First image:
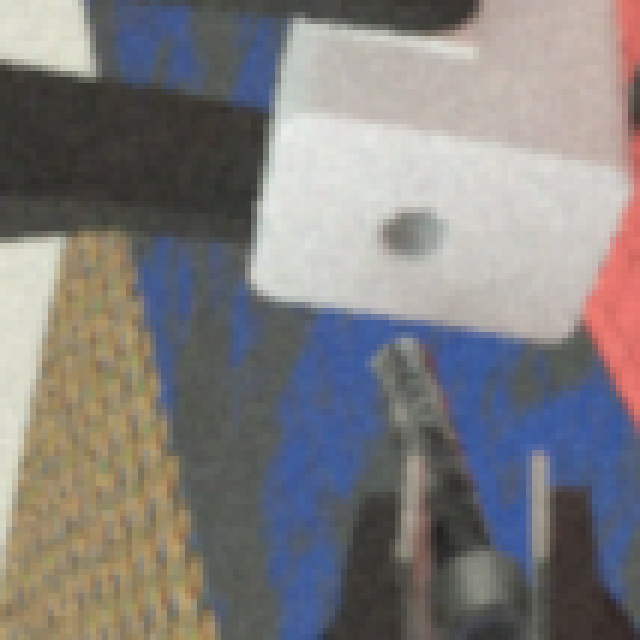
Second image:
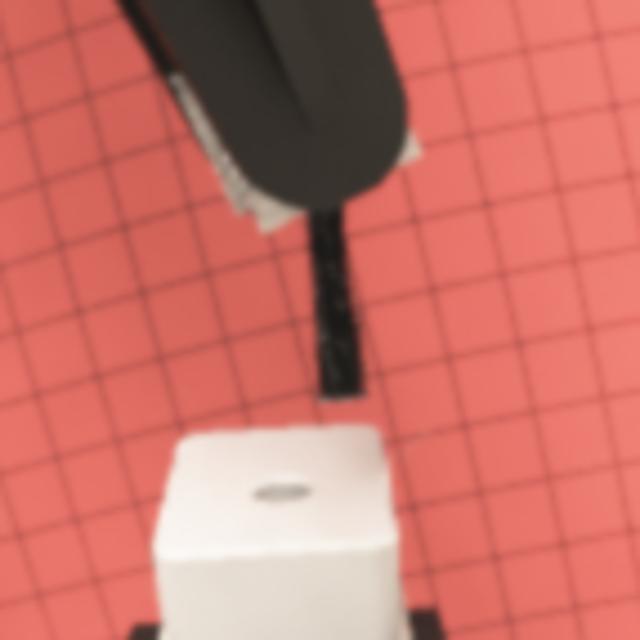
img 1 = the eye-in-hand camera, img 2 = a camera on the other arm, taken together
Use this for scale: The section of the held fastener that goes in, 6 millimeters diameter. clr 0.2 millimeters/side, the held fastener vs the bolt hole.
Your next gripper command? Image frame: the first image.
Tilt the held fastener's tail end 15° to the left, pivoting on its tip. Shift the held fastener 0.8 mm to the right and 7.1 mm nearer to the camera. Then guide it straight in.
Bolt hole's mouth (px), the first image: [414, 238]
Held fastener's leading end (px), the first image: [400, 358]
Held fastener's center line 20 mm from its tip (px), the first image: [450, 513]
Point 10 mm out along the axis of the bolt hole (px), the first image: [411, 309]
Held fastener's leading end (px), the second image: [343, 399]
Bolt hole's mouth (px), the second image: [281, 488]
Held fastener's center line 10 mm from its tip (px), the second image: [334, 306]
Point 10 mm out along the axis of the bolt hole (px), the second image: [276, 402]
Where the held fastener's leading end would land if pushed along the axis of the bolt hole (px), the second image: [347, 483]
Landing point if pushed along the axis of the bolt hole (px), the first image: [403, 289]
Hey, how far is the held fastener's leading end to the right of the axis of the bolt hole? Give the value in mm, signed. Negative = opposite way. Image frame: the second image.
+7.1
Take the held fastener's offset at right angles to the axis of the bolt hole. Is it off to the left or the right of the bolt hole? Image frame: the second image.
right
